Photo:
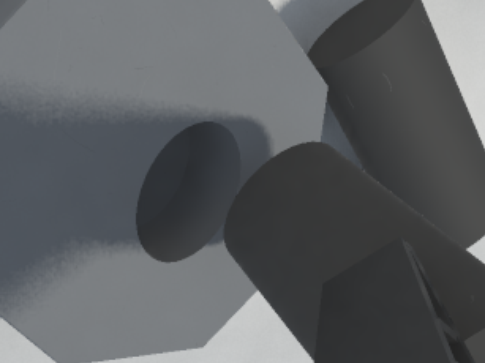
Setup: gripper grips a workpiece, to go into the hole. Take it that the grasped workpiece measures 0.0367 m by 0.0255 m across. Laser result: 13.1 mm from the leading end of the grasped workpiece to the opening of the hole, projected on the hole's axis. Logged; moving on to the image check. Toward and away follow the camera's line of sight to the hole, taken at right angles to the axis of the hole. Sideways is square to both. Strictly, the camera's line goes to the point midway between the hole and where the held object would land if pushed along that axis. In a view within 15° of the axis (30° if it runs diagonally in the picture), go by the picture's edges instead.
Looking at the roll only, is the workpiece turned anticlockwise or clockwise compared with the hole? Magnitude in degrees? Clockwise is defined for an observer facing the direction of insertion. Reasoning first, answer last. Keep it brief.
Across its leading end, its midline runs from [233, 256] to [333, 149]
Matched to the hole, that would run from [246, 263] to [321, 140]
So it's rolled about 14° clockwise
Final answer: 14° clockwise

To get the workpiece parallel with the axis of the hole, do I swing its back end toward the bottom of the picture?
No

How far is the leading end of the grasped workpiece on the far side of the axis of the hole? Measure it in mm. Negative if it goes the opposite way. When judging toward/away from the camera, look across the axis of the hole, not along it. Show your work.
Leading end at [282, 204], hole at [189, 194]
Gap along the axis ≈ 13.1 mm
Pushed straight in, it lands at [256, 191]
Its miss has a component of 57.5 px further from the camera
Scale that way ≈ 3.21 px/mm
Offset = 57.5 / 3.21 = 17.9 mm
Final answer: 17.9

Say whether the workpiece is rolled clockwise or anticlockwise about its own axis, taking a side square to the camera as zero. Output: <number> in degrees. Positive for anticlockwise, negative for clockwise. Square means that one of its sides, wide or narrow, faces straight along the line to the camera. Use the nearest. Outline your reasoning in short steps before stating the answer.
Across its leading end, its midline runs from [233, 256] to [333, 149]
Square to the camera, that would run from [231, 254] to [336, 151]
So it's rolled about 3° anticlockwise
Final answer: 3

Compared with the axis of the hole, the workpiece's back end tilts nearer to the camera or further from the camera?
Nearer

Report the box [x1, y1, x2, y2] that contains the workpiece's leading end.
[224, 141, 342, 262]

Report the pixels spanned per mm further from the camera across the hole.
3.3

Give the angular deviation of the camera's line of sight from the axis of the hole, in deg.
31

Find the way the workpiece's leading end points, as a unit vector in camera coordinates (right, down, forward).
[-0.24, -0.52, 0.82]

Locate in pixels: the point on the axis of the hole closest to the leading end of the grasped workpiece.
[212, 207]

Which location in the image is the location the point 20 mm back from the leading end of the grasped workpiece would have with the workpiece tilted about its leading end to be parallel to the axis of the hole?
[328, 227]
